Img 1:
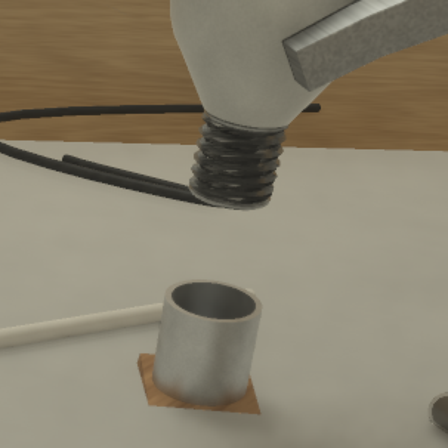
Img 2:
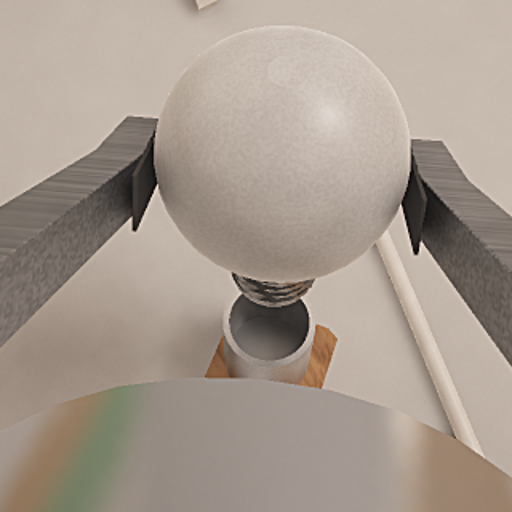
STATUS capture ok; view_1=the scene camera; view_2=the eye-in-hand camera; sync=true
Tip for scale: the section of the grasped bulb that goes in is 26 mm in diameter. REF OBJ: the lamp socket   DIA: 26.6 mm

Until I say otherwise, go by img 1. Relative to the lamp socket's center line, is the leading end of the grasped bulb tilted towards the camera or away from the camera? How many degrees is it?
1.1° towards

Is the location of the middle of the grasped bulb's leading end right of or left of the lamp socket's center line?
left

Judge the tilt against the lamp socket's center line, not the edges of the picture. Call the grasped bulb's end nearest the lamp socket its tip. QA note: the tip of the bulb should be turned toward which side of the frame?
Right

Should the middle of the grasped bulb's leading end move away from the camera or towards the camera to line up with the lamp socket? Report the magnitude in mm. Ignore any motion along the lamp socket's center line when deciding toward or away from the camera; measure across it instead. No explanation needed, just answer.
0.5 mm away
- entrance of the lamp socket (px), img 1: [213, 300]
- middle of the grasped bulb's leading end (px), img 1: [228, 195]
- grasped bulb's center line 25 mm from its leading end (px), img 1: [246, 115]
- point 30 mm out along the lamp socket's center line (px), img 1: [229, 211]
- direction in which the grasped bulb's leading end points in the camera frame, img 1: [-0.12, 0.86, 0.49]
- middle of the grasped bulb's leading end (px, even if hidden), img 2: [273, 266]
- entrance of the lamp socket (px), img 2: [269, 320]
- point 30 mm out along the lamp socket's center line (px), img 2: [272, 278]
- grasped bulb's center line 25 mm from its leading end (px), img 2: [276, 225]
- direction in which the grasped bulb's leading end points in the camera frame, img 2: [-0.03, 0.60, 0.80]
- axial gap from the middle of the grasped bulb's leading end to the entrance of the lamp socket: 35.4 mm
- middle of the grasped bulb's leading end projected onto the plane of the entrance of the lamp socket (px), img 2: [269, 317]
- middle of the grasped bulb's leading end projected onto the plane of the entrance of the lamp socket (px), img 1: [210, 300]

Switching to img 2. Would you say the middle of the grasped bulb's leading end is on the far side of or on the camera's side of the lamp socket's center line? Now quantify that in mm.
1.1 mm to the far side

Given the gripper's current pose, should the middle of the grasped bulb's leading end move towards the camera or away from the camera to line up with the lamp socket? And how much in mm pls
1.1 mm towards
